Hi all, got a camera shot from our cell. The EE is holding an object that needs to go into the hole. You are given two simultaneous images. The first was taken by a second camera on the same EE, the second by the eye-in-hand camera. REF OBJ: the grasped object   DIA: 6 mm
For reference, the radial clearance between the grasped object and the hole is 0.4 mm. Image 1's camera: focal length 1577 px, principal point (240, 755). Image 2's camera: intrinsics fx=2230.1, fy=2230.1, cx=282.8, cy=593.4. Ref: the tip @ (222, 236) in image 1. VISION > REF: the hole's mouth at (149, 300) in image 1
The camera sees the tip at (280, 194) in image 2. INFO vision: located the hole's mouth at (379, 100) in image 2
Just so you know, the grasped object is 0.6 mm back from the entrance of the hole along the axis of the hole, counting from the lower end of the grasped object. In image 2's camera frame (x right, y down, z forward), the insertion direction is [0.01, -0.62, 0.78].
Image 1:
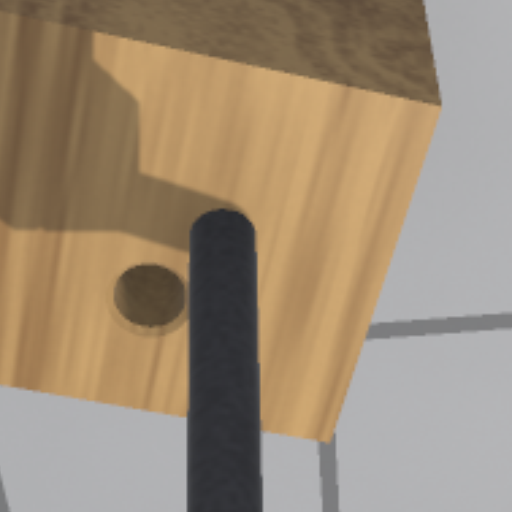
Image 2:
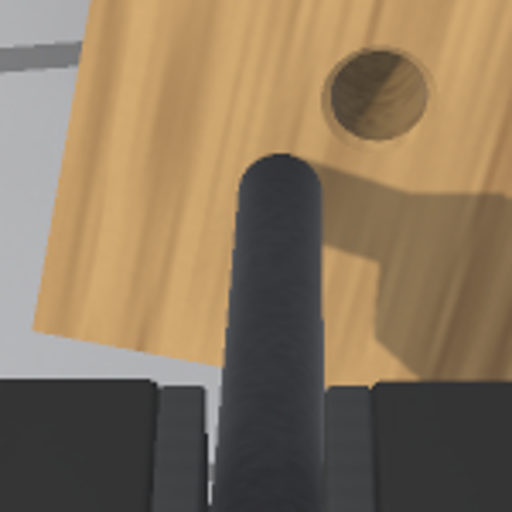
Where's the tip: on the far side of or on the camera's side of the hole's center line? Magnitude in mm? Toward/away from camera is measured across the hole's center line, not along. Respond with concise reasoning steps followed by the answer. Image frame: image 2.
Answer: Image 2: tip at (280, 194), hole at (379, 100)
Image 1: tip at (222, 236), hole at (149, 300)
Let g be the gap along the axis, d the offset away from image 2's camera, and s the offset to the right in image 2
s ≈ -7.1 mm
In image 2 it looks 5.9 mm out along the axis: 0.44 g + 0.9 d + 0.05 s = 5.9
In image 1 it looks -6.0 mm out along the axis: 0.55 g - 0.83 d + 0.11 s = -6.0
Solving: g = 0.6 mm, d = 6.7 mm
So: 6.7 mm to the far side

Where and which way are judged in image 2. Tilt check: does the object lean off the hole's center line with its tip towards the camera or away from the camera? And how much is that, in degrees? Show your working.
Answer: If it were straight, the object would be seen about 28° from end-on
It's seen about 20° from end-on
Its tail end leans 28 - 20 = 8° towards the camera, so its tip points away from the camera
So: 8° away

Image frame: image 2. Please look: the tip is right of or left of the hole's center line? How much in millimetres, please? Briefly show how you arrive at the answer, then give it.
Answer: Tip at (280, 194), hole at (379, 100)
Gap along the axis ≈ 0.6 mm
Pushed straight in, it lands at (280, 190)
Its miss has a component of 101.1 px left
Scale that way ≈ 14.23 px/mm
Offset = 101.1 / 14.23 = 7.1 mm
So: 7.1 mm left

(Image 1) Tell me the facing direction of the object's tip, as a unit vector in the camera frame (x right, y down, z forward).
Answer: [-0.01, -0.85, 0.53]

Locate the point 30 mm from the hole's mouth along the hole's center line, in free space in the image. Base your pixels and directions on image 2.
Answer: (393, 329)

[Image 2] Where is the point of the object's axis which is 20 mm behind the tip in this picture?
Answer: (275, 303)

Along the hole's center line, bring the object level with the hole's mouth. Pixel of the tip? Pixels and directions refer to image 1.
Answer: (222, 233)
